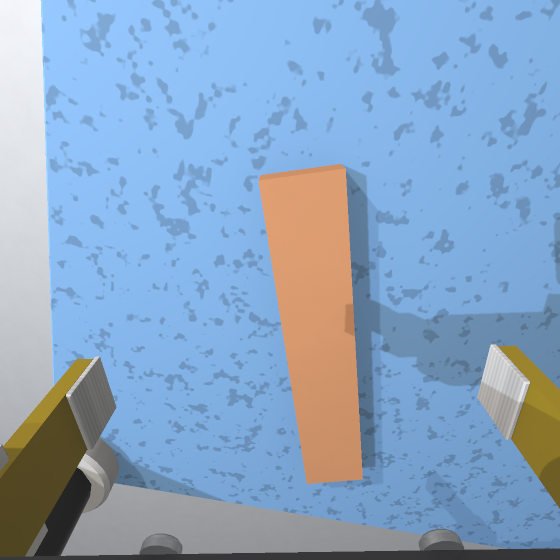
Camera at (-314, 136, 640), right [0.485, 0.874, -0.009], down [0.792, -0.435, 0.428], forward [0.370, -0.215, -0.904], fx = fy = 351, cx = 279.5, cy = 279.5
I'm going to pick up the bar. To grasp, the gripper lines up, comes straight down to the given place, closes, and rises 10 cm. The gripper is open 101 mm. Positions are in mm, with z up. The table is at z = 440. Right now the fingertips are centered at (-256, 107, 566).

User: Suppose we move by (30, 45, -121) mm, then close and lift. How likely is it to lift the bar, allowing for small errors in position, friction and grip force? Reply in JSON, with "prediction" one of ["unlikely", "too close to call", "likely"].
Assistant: {"prediction": "unlikely"}
